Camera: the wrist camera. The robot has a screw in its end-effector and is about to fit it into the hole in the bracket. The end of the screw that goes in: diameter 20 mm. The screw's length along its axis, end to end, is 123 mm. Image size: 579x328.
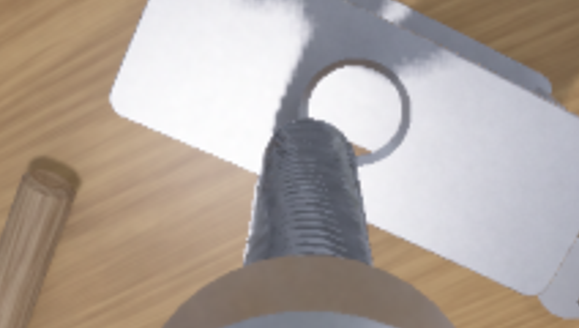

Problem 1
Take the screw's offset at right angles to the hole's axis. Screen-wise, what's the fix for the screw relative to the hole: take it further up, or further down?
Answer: Take it further up on the screen.
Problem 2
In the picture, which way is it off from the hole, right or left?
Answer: left
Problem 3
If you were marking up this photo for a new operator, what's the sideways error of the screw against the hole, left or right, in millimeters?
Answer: Left, 10.1 mm
